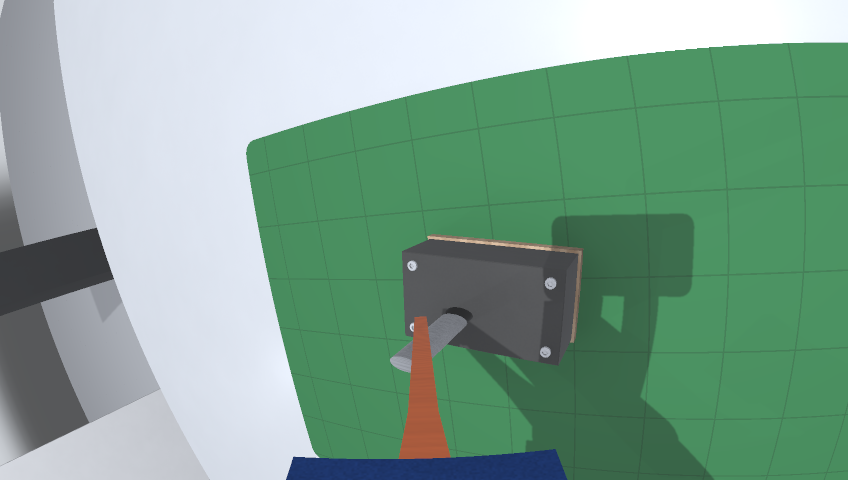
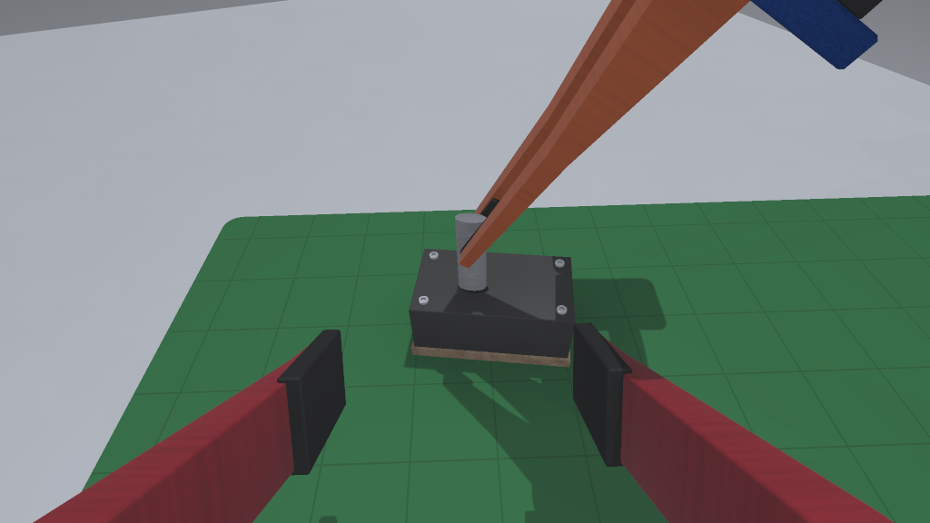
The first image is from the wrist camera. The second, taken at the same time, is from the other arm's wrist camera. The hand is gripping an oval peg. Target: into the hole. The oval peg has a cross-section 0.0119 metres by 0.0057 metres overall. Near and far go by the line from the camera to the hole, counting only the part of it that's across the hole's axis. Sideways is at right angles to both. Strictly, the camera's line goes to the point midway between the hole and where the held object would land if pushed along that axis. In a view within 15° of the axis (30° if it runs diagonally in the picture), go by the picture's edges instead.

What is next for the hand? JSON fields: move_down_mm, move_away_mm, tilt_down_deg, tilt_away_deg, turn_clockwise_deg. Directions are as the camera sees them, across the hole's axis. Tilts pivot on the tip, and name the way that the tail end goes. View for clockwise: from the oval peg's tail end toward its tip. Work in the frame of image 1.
{"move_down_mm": -0.5, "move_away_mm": -1.8, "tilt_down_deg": -1, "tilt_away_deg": -2, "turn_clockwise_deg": -1}
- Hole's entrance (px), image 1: (459, 314)
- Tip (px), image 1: (453, 320)
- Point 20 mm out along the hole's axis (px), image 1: (436, 332)
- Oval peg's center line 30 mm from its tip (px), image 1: (417, 353)
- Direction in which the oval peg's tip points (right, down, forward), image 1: [0.50, -0.26, 0.83]
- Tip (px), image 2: (472, 285)
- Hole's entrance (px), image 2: (474, 287)
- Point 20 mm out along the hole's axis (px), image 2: (474, 254)
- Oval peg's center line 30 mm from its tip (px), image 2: (471, 234)
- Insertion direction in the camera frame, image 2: [0.02, 0.72, 0.69]
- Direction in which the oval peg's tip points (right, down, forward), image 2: [0.02, 0.69, 0.72]
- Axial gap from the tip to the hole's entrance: 3.1 mm
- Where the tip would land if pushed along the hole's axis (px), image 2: (472, 290)
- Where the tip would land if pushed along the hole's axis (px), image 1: (457, 317)

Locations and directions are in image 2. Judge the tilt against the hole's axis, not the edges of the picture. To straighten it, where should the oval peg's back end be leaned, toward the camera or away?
It should be leaned away from the camera.

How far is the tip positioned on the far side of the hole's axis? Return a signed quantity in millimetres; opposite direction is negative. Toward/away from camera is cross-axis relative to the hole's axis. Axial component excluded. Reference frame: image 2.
-1.6

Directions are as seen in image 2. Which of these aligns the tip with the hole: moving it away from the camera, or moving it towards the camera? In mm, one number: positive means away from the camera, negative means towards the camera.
1.6

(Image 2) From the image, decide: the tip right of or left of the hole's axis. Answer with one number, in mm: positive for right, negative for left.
-1.1

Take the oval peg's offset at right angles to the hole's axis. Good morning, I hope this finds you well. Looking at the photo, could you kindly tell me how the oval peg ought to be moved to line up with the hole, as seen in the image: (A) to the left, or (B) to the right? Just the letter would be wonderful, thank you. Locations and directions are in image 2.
B
